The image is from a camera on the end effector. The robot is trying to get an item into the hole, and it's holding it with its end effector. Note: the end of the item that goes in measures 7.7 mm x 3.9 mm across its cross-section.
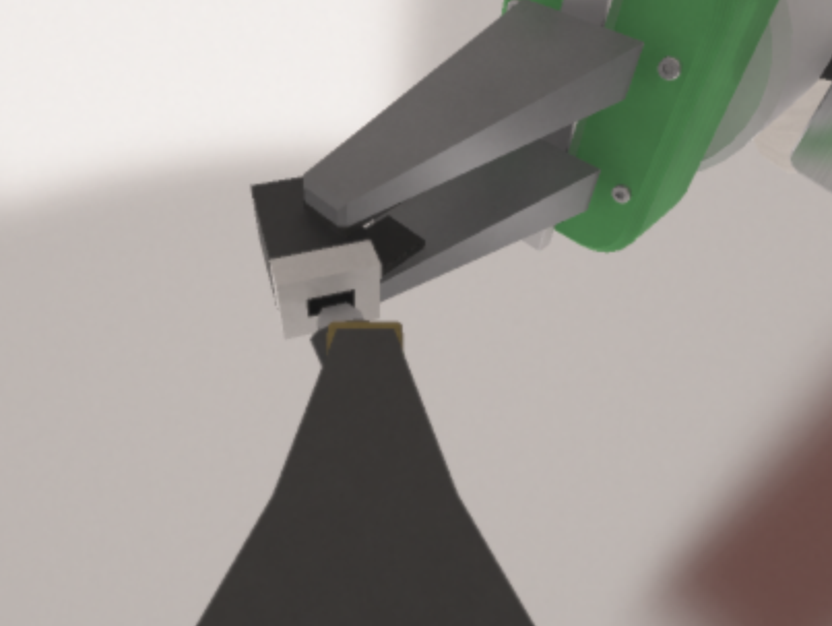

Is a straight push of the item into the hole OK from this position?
Yes. It's lined up and straight, so slide it straight in.
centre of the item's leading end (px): (334, 309)
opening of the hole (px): (331, 303)
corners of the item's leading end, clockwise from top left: (322, 308), (346, 303), (347, 311), (323, 316)
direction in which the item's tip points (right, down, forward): [-0.27, -0.69, 0.66]
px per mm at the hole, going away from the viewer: 3.7
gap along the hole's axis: 2 mm
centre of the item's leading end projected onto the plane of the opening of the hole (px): (332, 303)
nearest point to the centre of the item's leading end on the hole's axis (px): (333, 310)
